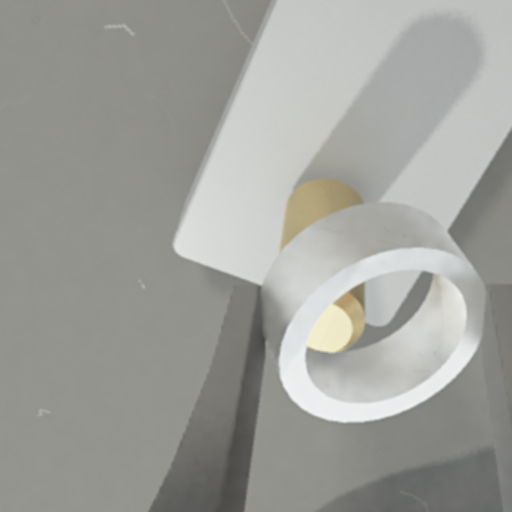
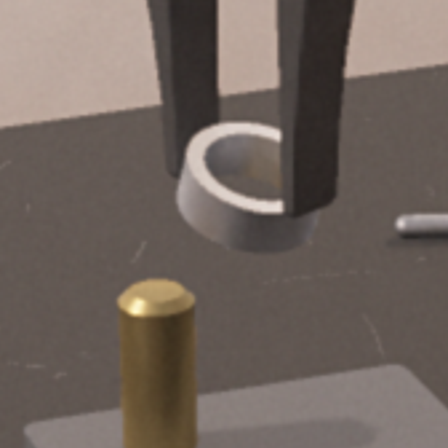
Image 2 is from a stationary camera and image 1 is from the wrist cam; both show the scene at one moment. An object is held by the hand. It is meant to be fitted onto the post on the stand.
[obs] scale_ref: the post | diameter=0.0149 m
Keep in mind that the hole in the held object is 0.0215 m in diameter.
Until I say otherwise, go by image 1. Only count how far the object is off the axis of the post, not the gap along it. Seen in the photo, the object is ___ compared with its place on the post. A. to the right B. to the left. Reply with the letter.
A
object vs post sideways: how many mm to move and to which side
5.8 mm, left
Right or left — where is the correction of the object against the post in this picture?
Left
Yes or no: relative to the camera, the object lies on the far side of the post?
No
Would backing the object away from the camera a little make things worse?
No
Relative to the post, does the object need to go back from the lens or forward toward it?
Back from the lens, 18.6 mm.
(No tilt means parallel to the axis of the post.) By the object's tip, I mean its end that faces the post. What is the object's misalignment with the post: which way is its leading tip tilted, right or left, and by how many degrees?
Left, 20 degrees
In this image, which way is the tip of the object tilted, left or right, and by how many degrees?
Left, 20 degrees
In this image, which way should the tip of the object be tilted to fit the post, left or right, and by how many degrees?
Right, 20 degrees
